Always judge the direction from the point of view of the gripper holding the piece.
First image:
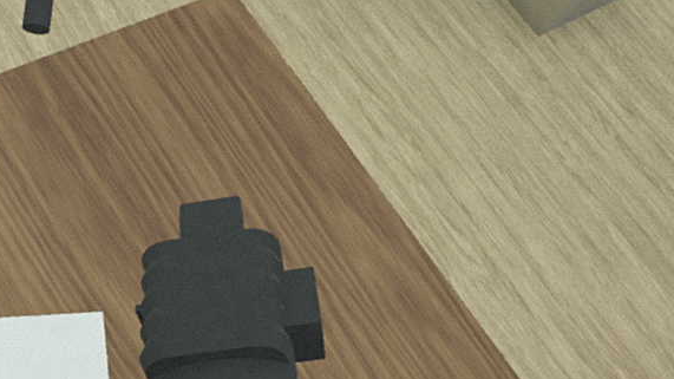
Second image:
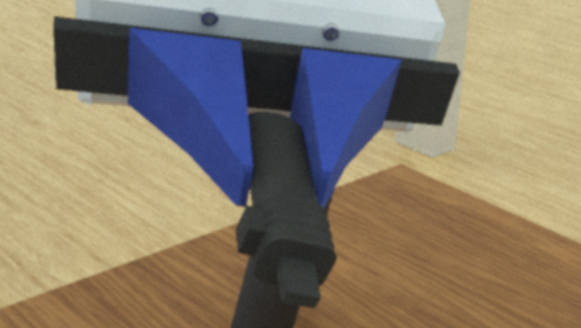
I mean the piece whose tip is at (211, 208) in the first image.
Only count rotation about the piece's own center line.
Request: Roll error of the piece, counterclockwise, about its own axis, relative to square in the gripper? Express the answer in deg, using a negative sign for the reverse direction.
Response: 12
